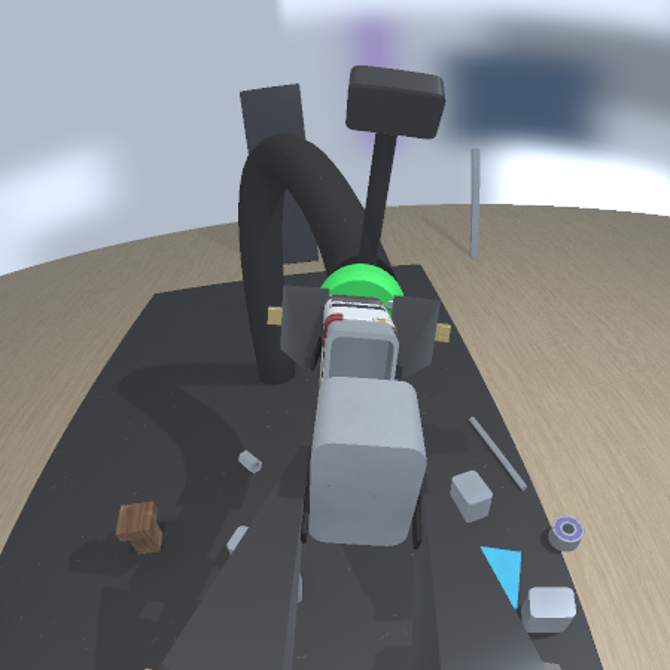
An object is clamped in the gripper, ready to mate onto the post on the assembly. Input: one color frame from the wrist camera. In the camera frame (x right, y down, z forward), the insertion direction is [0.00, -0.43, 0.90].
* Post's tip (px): (359, 381)
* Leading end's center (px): (363, 431)
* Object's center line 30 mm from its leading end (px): (363, 497)
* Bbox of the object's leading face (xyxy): [315, 374, 418, 478]
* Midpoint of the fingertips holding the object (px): (363, 454)
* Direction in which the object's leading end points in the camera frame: [0.06, -0.62, 0.78]
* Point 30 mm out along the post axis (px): (364, 413)
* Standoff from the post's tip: 30.5 mm
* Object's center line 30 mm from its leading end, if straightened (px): (370, 479)
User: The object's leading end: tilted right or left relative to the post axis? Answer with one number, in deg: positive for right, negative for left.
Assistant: 5
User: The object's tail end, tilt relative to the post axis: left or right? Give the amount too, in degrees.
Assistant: Left, 5 deg
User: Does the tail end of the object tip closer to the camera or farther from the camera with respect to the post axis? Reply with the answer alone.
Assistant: Farther
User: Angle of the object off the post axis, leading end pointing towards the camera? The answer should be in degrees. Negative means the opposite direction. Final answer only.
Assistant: 12
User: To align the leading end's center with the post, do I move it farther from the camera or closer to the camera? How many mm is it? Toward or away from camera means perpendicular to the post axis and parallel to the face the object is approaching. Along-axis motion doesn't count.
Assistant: Closer, 6.2 mm
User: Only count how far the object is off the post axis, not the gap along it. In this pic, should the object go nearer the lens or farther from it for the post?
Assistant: Nearer
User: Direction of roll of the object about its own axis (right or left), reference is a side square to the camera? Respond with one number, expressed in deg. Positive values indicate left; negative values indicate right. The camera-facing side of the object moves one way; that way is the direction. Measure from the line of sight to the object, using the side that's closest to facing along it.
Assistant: -6
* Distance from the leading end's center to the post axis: 6.3 mm
